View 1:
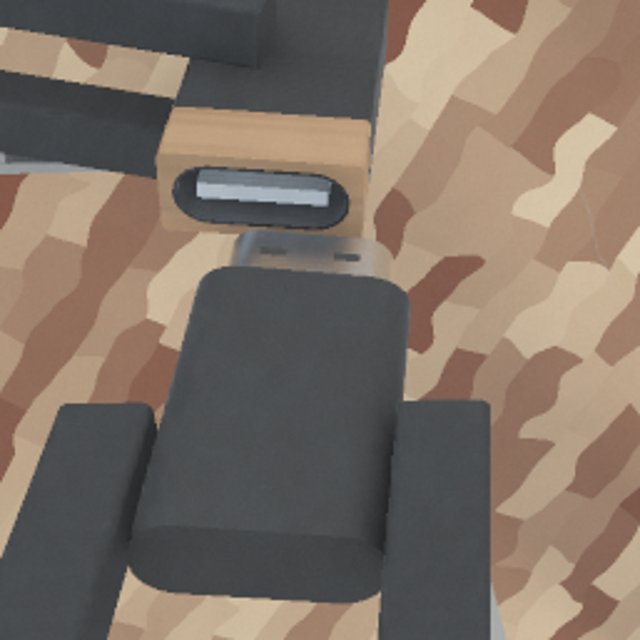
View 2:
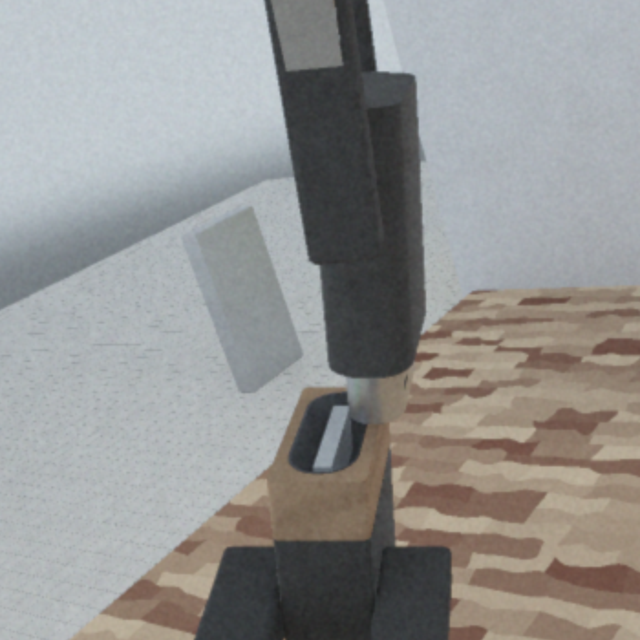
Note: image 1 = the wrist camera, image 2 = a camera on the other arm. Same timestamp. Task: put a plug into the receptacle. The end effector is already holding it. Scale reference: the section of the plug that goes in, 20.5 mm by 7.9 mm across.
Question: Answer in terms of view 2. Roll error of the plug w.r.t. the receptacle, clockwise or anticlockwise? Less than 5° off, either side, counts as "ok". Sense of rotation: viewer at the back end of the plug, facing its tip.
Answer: ok
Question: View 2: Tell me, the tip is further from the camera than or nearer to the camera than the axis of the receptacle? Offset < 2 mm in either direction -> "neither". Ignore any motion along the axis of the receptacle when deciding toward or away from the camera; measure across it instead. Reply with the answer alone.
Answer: further
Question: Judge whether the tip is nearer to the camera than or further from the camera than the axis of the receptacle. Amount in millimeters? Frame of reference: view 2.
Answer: further, 5.6 mm
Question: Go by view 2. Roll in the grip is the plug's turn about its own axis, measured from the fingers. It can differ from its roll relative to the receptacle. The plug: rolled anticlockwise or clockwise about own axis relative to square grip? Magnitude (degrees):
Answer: clockwise, 7°
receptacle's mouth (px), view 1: (261, 198)
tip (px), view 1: (313, 255)
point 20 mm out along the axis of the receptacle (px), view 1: (233, 317)
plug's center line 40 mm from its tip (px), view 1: (264, 531)
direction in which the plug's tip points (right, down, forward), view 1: [-0.01, -0.58, 0.81]
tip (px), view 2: (383, 389)
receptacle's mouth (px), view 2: (332, 429)
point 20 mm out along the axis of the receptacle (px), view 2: (321, 299)
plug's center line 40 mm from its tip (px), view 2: (366, 118)
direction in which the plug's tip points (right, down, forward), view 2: [0.01, 0.92, 0.39]
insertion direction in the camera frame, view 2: [0.00, 0.92, 0.39]
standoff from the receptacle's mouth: 2.7 mm
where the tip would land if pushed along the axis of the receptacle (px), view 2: (384, 405)
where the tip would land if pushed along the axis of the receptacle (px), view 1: (315, 240)
